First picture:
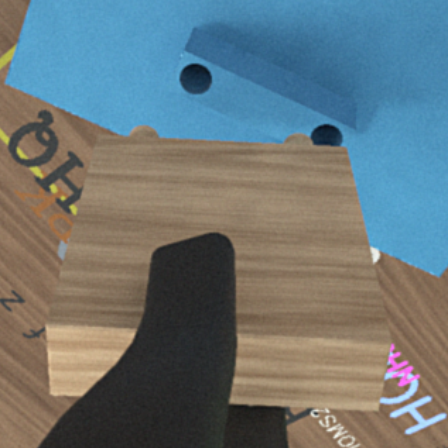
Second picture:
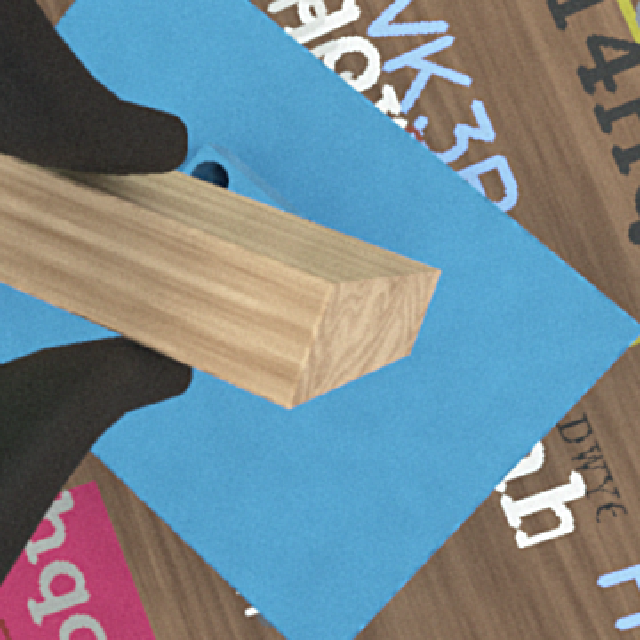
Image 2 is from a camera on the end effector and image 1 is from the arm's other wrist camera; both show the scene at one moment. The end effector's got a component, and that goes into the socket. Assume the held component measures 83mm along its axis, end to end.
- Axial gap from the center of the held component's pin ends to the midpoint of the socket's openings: 18.6 mm
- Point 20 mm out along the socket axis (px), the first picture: [254, 145]
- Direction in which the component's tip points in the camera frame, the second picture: [0.37, 0.01, 0.93]

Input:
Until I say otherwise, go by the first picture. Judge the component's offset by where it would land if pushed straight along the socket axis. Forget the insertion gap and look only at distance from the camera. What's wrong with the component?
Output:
Too far from the camera.

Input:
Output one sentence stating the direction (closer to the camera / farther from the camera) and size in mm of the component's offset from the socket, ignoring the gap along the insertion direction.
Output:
The component is 1.9 mm farther from the camera.
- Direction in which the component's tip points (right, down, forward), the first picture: [0.03, -0.57, 0.82]
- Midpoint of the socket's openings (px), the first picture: [261, 109]

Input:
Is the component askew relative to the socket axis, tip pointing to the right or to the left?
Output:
Left
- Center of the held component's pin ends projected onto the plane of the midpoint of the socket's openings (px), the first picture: [229, 109]
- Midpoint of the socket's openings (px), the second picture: [276, 239]
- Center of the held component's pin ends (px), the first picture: [220, 142]
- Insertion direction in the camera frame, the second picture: [0.27, -0.01, 0.96]

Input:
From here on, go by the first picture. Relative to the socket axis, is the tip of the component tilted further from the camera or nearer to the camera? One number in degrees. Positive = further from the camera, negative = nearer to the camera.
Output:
2

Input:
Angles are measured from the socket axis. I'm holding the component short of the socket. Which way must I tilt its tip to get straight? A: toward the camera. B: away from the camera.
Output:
A
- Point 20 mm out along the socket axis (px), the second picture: [255, 241]

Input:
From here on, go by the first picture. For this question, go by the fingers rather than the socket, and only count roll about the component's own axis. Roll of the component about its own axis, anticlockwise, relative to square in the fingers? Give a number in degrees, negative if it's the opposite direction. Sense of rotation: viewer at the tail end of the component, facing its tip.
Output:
-22

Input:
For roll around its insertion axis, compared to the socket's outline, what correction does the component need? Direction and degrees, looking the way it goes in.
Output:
Clockwise 21°

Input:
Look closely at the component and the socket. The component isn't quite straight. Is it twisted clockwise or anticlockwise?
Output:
anticlockwise
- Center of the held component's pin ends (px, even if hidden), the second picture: [298, 252]
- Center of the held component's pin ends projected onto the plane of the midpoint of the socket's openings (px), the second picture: [314, 249]

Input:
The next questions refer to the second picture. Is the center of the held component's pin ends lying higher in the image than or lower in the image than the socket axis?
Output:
Lower

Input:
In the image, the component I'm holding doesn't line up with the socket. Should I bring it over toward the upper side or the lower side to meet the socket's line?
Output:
upper
